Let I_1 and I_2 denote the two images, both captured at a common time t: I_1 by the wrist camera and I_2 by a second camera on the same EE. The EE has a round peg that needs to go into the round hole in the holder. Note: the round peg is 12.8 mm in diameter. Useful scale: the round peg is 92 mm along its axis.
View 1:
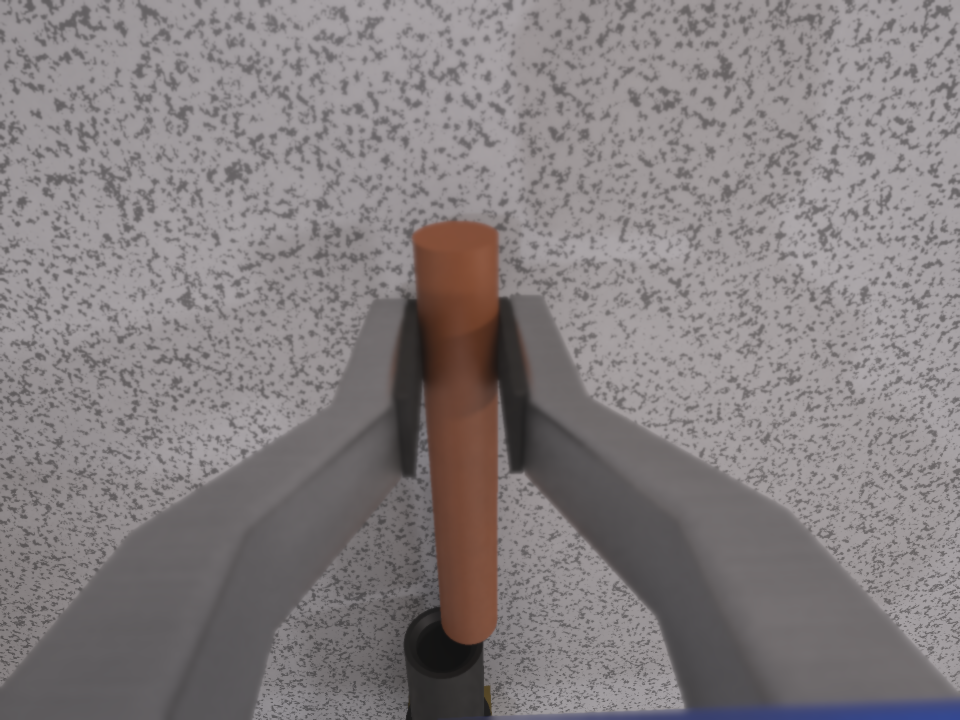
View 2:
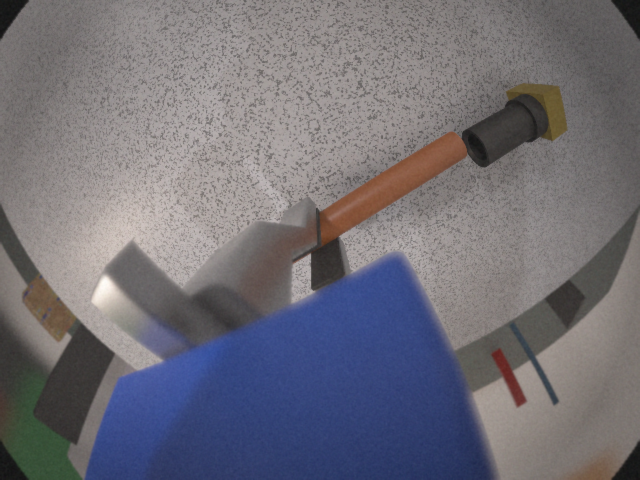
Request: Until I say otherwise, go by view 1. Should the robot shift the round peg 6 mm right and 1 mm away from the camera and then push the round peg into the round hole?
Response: Not yet. That move goes the wrong way. Move the round peg 6 mm left and 1 mm away from the camera. Then slide it straight in.
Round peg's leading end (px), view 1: (469, 618)
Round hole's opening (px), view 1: (443, 640)
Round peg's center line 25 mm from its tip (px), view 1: (466, 543)
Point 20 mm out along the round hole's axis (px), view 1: (440, 584)
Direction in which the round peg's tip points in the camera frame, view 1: [0.02, 0.84, 0.53]
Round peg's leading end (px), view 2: (457, 144)
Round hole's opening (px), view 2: (475, 148)
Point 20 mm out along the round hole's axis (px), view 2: (441, 168)
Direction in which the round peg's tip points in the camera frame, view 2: [0.82, -0.51, -0.25]
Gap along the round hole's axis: 8 mm
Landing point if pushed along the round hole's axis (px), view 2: (471, 136)
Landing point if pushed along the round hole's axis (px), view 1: (469, 641)
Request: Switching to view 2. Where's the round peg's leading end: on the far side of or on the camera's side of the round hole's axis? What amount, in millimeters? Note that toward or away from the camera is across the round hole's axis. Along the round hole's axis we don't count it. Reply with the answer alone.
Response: 3 mm to the camera's side
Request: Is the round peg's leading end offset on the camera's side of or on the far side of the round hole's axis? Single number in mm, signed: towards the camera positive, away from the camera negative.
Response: 3
